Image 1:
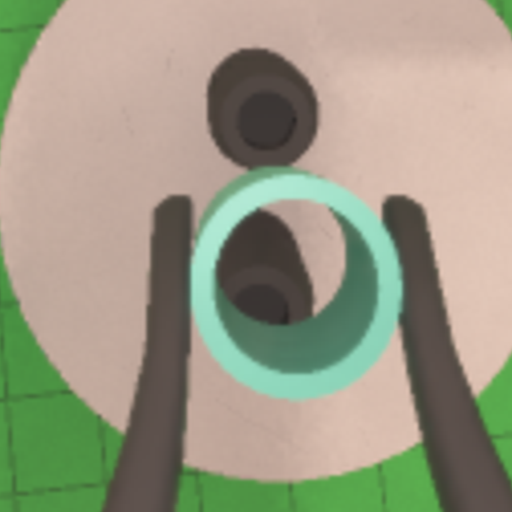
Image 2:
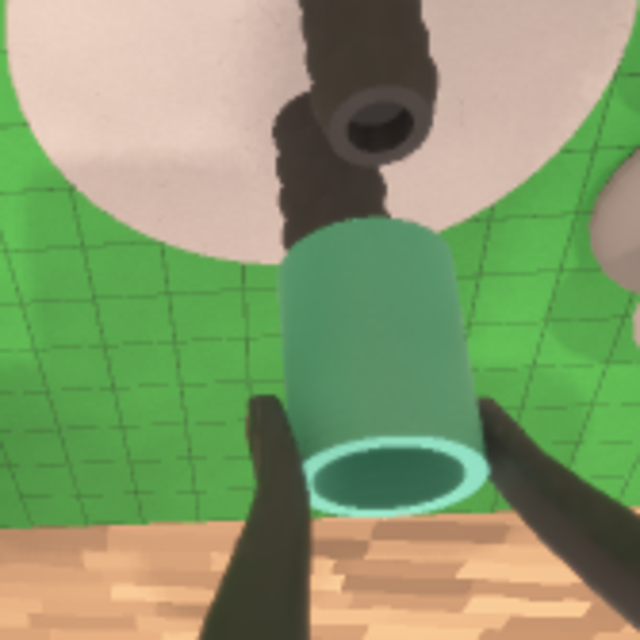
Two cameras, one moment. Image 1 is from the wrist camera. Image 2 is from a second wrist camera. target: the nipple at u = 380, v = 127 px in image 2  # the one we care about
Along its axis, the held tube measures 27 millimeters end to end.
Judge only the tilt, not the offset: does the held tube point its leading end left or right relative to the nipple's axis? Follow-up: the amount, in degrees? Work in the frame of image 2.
Right, 1°

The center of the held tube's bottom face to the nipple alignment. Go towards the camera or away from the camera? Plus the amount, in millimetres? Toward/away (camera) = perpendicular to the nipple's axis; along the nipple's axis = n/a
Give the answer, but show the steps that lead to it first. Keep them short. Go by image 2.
Image 2: leading end at (363, 269), nipple at (380, 127)
Image 1: leading end at (278, 253), nipple at (259, 314)
Let g be the gap along the axis, d the offset away from image 2's camera, and s the offset to the right in image 2
s ≈ -4.3 mm
In image 2 it looks 15.3 mm out along the axis: 0.65 g + 0.76 d + 0.02 s = 15.3
In image 1 it looks -6.0 mm out along the axis: 0.28 g - 0.96 d + 0.09 s = -6.0
Solving: g = 12.6 mm, d = 9.5 mm
Answer: Towards, 9.5 mm

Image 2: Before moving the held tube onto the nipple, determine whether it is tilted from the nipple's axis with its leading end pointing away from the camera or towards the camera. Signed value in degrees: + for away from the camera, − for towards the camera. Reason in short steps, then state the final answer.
Leading end at (363, 269)
20 mm back along its center line: (381, 423)
If it were straight, that would be at (383, 410)
The difference has a component of 13.6 px away from the camera
At about 5.48 px/mm, that's 13.6 / 5.48 = 2.5 mm
Its tail end leans asin(2.5 / 20) = 7° that way, so its leading end points towards the camera
Answer: -7
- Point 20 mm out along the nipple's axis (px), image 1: (269, 369)
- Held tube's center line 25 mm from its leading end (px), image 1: (294, 282)
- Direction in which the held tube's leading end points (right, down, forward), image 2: [0.03, -0.86, 0.51]
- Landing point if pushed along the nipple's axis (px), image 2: (352, 194)
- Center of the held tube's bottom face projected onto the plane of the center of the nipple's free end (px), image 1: (272, 230)
